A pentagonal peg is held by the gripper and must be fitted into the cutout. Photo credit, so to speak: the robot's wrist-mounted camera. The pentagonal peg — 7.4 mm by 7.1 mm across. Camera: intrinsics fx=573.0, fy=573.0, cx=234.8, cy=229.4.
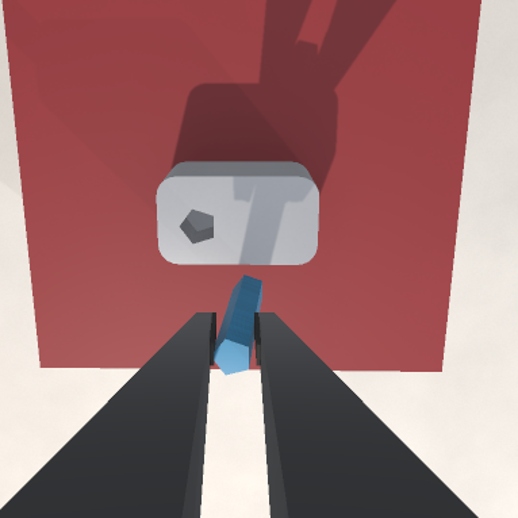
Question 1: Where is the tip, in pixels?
[249, 289]
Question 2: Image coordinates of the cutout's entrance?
[198, 226]
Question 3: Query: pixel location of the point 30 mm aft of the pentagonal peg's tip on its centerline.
[235, 345]
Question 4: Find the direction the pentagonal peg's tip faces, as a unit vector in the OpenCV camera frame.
[0.11, -0.26, 0.96]
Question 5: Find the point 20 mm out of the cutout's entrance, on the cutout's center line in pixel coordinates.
[189, 252]
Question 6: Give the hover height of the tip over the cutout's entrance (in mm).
1.4 mm
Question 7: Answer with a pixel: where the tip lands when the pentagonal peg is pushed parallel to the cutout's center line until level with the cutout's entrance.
[249, 287]
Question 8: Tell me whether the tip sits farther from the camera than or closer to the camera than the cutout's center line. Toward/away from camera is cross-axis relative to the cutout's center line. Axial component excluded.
Farther
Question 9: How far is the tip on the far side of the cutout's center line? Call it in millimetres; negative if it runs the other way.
13.4
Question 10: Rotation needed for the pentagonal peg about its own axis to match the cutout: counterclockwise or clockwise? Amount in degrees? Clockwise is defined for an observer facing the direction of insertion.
0°
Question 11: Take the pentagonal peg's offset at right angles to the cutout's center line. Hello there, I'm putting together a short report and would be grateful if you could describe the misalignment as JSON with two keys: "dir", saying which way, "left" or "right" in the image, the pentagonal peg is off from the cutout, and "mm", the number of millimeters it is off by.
{"dir": "right", "mm": 14.2}
